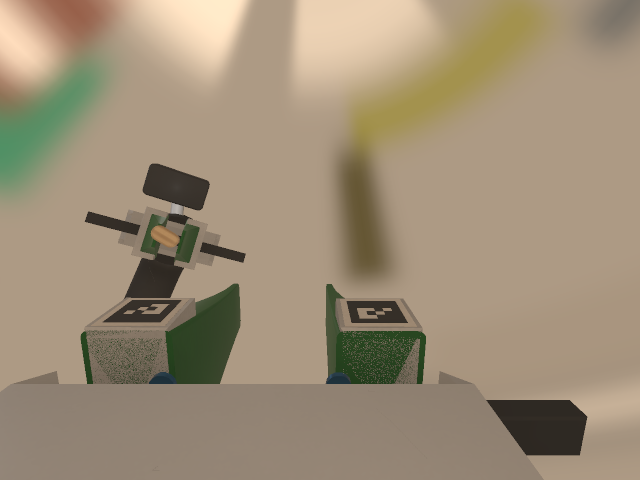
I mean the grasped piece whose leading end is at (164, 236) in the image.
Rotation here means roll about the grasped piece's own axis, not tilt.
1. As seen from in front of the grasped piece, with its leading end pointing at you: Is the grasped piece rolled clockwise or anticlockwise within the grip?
Clockwise
